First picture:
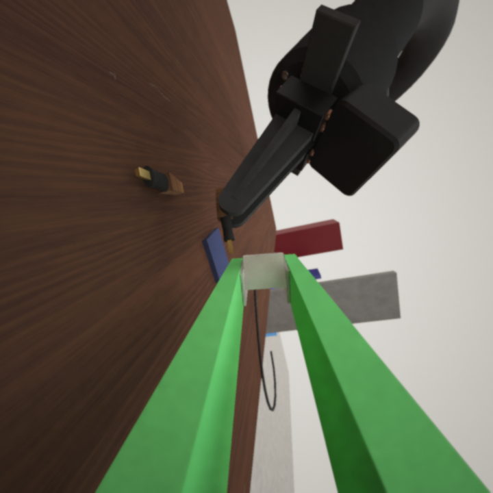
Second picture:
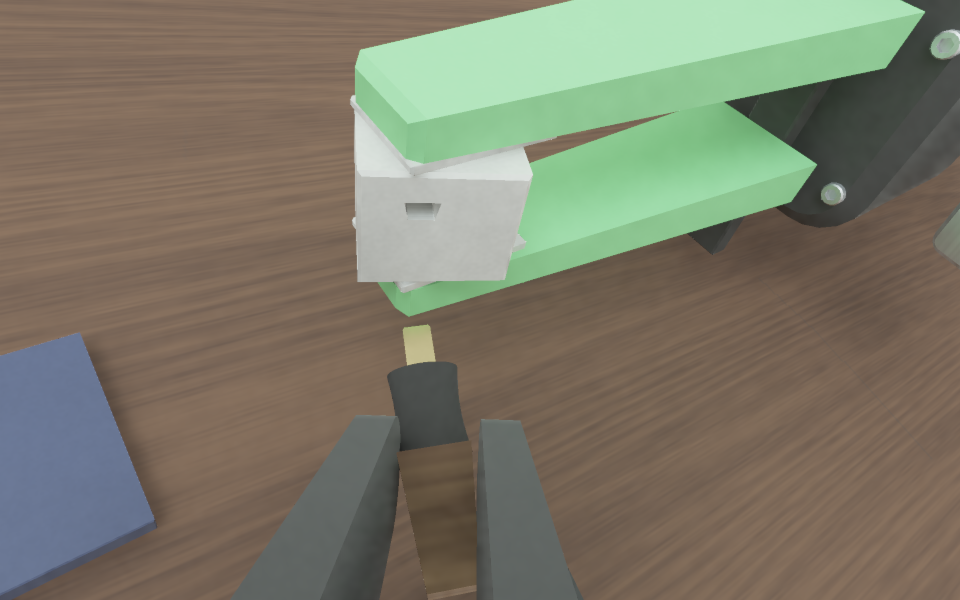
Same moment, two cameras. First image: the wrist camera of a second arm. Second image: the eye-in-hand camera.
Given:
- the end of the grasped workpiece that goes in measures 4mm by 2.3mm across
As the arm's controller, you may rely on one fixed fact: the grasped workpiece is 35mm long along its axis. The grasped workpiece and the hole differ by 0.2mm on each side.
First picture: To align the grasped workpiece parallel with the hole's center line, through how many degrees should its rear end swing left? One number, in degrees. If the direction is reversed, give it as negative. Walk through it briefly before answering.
Tip at (231, 253)
30 mm back along its center line: (222, 199)
If it were straight, that would be at (228, 199)
The difference has a component of 6.2 px left
At about 1.82 px/mm, that's 6.2 / 1.82 = 3.4 mm
Its rear end leans asin(3.4 / 30) = 7° that way, so its tip points right
So: -7
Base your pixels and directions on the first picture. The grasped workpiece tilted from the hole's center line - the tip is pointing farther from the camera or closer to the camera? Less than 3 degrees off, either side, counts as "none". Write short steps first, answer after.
Tip at (231, 253)
30 mm back along its center line: (222, 199)
If it were straight, that would be at (228, 199)
The difference has a component of 0.7 px closer to the camera
At about 0.68 px/mm, that's 0.7 / 0.68 = 1.0 mm
Its rear end leans asin(1.0 / 30) = 2° that way, so its tip points farther from the camera
So: none
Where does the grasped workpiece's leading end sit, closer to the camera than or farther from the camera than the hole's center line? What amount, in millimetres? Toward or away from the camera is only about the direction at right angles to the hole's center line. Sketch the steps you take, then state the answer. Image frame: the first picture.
The first picture: tip at (231, 253), hole at (270, 255)
The second picture: tip at (416, 329), hole at (422, 211)
Let g be the gap along the axis, d the offset away from the first picture's camera, and s the offset to the right in the first picture
s ≈ -20.3 mm
In the first picture it looks 2.8 mm out along the axis: 1.0 g - 0.09 d - 0.01 s = 2.8
In the second picture it looks -3.4 mm across the axis (right is positive): -0.99 d + 0.13 s = -3.4
Solving: g = 2.7 mm, d = 0.8 mm
So: Farther, 0.8 mm
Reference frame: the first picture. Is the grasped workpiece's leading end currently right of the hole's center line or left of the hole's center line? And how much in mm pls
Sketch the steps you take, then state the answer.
Tip at (231, 253), hole at (270, 255)
Gap along the axis ≈ 2.7 mm
Pushed straight in, it lands at (231, 258)
Its miss has a component of 38.5 px left
Scale that way ≈ 1.89 px/mm
Offset = 38.5 / 1.89 = 20.4 mm
So: Left, 20.4 mm
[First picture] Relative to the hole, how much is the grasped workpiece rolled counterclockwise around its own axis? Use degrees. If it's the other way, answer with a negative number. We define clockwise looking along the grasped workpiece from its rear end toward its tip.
7
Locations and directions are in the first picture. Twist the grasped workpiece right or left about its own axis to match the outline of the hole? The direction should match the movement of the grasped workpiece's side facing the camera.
Left
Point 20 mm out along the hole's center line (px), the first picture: (267, 219)
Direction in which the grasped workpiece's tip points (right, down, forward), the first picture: [0.18, 0.98, -0.12]
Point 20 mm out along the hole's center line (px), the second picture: (441, 340)
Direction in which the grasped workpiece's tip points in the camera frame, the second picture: [-0.18, -0.82, 0.54]
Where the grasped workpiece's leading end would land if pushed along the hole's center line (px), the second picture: (414, 315)
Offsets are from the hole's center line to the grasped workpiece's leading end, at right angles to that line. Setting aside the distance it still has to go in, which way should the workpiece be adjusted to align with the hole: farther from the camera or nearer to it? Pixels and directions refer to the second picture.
Nearer
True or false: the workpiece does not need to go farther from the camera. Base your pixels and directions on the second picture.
True
